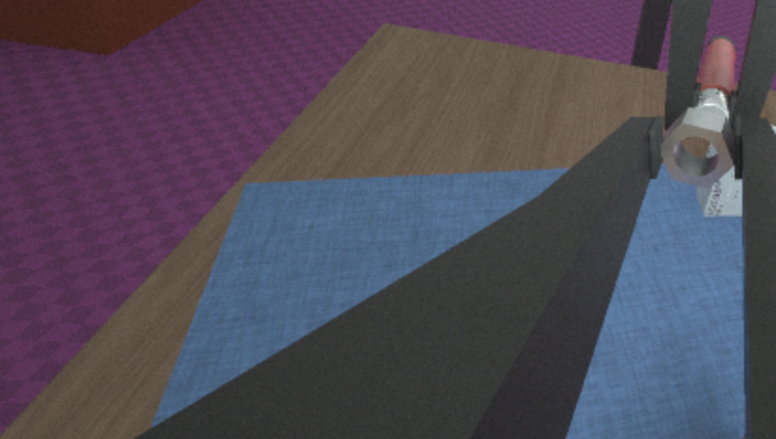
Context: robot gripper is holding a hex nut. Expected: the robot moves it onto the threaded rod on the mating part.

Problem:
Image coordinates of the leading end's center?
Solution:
[702, 139]
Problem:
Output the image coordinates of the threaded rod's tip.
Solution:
[709, 122]
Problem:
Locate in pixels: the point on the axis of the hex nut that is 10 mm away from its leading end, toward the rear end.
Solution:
[695, 156]
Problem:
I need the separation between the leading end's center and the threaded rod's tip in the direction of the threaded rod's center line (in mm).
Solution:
3.2
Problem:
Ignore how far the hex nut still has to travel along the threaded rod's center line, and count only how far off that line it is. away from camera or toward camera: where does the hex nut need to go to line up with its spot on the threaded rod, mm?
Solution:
toward camera, 4.6 mm
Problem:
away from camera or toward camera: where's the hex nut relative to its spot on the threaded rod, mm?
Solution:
away from camera, 4.6 mm
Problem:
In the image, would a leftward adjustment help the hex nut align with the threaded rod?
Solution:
No
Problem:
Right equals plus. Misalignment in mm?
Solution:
-1.4 mm
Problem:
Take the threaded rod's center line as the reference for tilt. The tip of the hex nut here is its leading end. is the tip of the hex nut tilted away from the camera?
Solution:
no
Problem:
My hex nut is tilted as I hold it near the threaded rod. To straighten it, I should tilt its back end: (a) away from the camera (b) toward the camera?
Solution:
b
